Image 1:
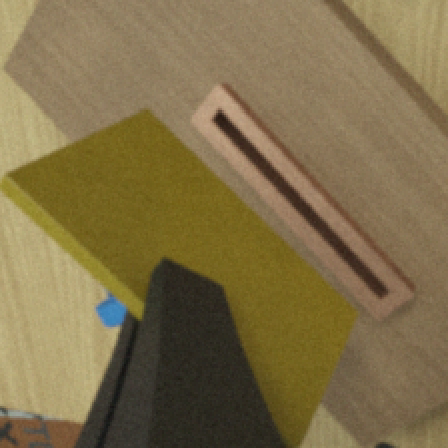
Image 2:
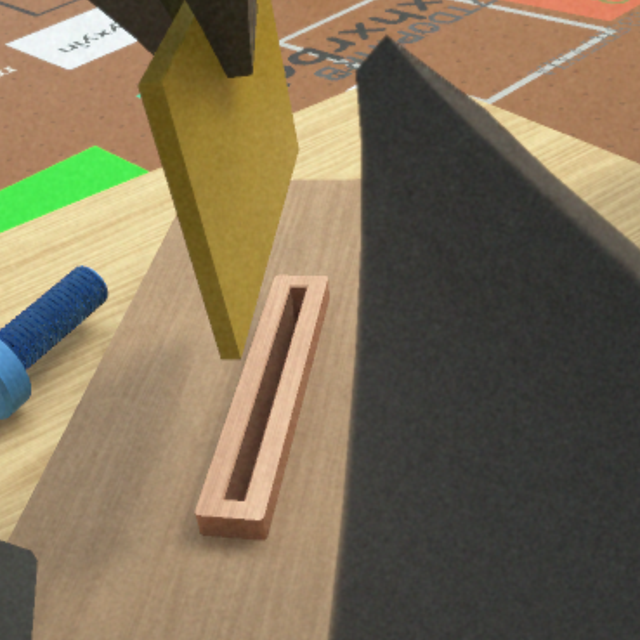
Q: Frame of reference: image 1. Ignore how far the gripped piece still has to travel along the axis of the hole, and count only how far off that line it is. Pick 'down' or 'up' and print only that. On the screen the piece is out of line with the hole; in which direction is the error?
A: up

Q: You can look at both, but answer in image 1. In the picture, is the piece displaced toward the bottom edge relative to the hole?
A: No

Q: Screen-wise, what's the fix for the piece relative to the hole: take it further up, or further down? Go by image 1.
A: Take it further down on the screen.

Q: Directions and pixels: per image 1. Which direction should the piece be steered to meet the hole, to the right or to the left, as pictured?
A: It should be steered to the right.

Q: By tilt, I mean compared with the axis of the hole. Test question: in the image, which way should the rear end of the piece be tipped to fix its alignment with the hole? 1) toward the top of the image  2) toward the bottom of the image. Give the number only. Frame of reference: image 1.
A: 1

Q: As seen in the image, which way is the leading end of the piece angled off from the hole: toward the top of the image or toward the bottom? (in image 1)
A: top
